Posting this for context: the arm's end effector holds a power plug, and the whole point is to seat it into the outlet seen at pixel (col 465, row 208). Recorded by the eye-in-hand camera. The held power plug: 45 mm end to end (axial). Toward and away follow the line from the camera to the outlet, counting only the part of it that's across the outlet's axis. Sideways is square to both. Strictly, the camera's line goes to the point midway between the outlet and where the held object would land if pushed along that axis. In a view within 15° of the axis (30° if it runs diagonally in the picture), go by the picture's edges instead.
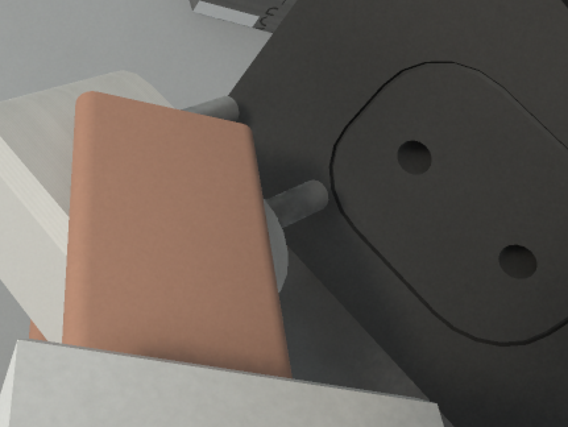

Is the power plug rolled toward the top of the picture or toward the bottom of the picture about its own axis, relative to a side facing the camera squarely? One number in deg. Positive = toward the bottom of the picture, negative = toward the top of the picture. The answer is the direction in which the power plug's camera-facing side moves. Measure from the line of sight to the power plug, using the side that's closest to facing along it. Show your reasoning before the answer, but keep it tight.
Across its leading end, its midline runs from (221, 100) to (328, 203)
Square to the camera, that would run from (244, 75) to (301, 224)
So it's rolled about 33° toward the top of the picture
Answer: -33
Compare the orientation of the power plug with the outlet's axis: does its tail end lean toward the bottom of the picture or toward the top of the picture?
up
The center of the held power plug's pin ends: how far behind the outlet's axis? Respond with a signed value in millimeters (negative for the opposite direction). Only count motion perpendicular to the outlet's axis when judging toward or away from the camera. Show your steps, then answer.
Leading end at (272, 150), outlet at (465, 208)
Gap along the axis ≈ 4.7 mm
Pushed straight in, it lands at (289, 140)
Its miss has a component of 99.2 px away from the viewer
Scale that way ≈ 6.11 px/mm
Offset = 99.2 / 6.11 = 16.2 mm
Answer: 16.2
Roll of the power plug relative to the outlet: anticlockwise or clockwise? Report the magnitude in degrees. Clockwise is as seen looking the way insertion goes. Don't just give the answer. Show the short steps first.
Across its leading end, its midline runs from (221, 100) to (328, 203)
Matched to the outlet, that would run from (226, 91) to (322, 212)
So it's rolled about 9° anticlockwise
Answer: anticlockwise, 9 deg
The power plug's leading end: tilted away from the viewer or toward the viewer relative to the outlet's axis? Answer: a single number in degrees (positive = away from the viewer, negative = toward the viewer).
-5
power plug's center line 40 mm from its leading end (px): (50, 236)
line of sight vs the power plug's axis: 44 deg
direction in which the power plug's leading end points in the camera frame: [0.74, -0.30, 0.61]
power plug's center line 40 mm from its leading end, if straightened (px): (85, 257)
